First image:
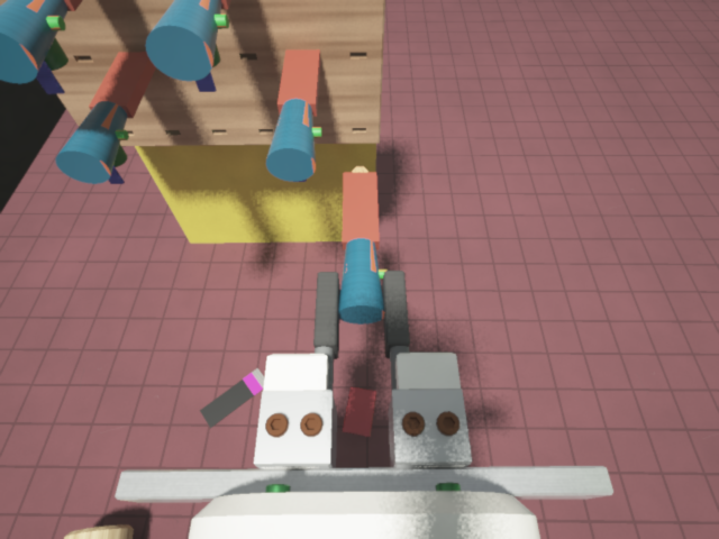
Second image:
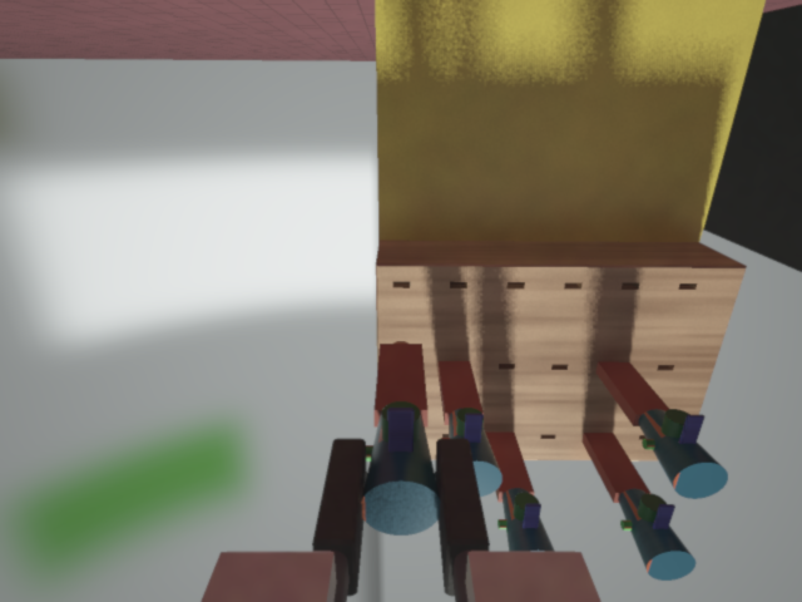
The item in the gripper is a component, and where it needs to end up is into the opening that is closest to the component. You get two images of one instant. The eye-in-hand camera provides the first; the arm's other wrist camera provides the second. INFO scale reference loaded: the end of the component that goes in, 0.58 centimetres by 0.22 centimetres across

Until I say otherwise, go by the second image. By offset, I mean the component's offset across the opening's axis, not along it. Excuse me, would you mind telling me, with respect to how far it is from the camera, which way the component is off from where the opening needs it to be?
Too far from the camera
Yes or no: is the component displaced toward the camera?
No
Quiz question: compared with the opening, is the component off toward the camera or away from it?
Away from it
